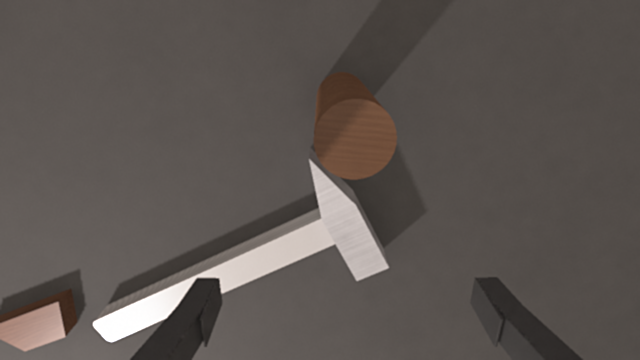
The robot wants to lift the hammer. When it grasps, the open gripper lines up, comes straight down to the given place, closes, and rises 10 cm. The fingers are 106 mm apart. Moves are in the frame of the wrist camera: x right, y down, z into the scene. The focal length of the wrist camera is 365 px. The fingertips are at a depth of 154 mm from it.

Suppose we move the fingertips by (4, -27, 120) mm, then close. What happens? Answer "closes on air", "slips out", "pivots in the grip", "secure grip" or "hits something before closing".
secure grip

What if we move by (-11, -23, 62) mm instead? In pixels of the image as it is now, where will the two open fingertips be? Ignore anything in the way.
(230, 220) and (409, 220)

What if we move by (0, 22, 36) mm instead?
(240, 311) and (443, 311)

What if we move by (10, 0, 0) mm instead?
(244, 290) and (495, 290)

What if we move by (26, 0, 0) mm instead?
(282, 290) and (533, 290)

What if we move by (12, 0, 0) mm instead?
(250, 290) and (501, 290)

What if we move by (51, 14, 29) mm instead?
(339, 301) and (550, 301)

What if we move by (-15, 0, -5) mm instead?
(181, 293) and (440, 293)

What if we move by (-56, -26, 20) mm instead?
(116, 222) and (338, 222)
